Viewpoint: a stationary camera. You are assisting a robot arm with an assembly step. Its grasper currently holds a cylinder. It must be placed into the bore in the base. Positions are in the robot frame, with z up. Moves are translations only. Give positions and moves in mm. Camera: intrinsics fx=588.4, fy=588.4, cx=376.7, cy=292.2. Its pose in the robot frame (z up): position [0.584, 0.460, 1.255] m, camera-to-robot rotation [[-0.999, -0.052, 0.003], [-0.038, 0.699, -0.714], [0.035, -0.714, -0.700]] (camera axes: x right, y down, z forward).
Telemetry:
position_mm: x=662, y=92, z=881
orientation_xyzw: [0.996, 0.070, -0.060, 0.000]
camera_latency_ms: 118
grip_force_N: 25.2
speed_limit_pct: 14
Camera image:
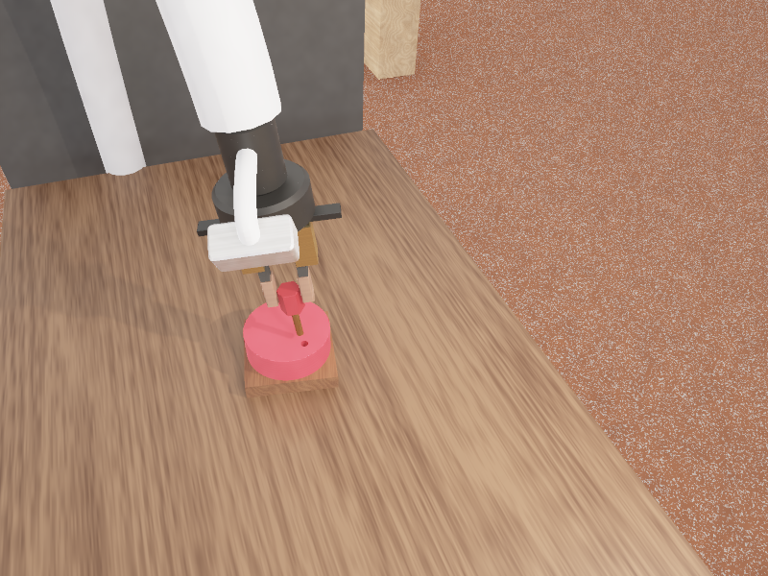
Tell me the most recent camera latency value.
118 ms
